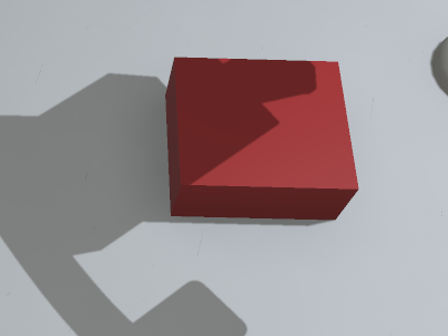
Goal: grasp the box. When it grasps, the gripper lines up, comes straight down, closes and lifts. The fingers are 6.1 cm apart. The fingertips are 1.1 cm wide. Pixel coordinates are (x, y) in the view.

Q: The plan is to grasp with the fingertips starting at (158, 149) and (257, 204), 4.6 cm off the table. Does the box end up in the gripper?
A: No.
